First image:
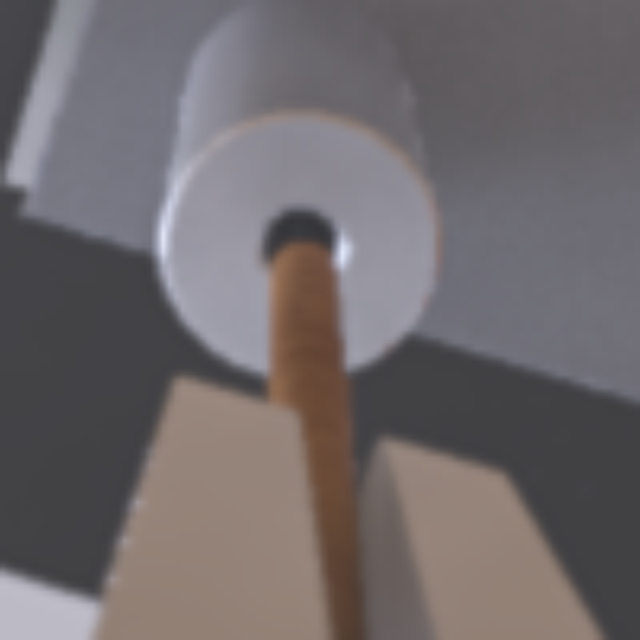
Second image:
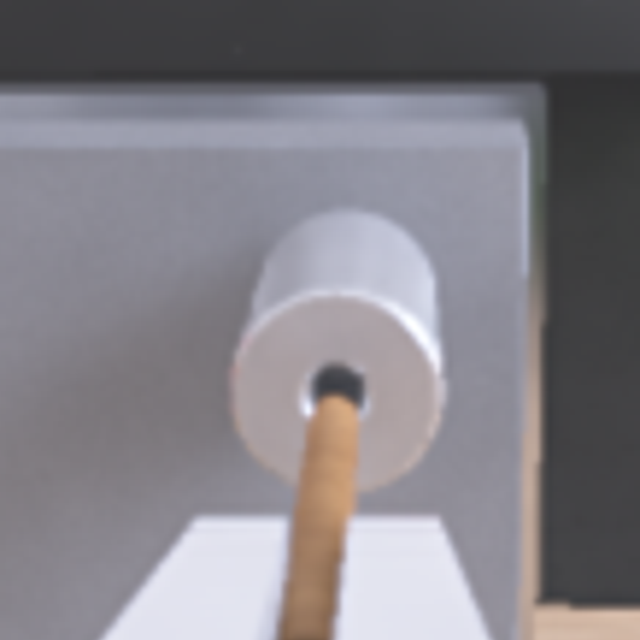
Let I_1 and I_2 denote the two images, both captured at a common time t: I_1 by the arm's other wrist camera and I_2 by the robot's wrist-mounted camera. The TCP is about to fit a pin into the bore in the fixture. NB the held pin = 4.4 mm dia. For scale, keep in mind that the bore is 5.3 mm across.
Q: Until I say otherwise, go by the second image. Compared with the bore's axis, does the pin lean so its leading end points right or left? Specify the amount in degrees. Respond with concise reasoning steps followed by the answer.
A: Leading end at [334, 422]
30 mm back along its center line: [320, 548]
If it were straight, that would be at [320, 548]
The difference has a component of 0.0 px right
At about 14.34 px/mm, that's 0.0 / 14.34 = 0.0 mm
Its tail end leans asin(0.0 / 30) = 0° that way
So: 0°

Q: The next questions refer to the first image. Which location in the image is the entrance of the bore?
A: [300, 248]

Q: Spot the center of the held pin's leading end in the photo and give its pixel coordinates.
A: [304, 275]

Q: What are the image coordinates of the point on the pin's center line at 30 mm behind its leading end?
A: [311, 484]

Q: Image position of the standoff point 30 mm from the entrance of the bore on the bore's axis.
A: [306, 438]

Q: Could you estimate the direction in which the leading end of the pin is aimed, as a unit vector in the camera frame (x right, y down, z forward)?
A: [0.00, -0.25, 0.97]

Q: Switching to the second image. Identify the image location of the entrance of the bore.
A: [336, 394]

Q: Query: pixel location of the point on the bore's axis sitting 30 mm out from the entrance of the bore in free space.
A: [323, 509]

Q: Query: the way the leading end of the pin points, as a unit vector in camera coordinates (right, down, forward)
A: [0.00, -0.28, 0.96]

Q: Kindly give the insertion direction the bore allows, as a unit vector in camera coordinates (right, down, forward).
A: [0.00, -0.28, 0.96]

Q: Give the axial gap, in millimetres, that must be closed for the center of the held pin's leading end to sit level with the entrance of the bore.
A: 6.5 mm

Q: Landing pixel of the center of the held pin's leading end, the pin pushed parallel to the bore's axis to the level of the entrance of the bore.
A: [336, 400]

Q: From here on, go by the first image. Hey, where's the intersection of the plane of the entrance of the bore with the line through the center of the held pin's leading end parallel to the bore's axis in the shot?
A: [303, 241]
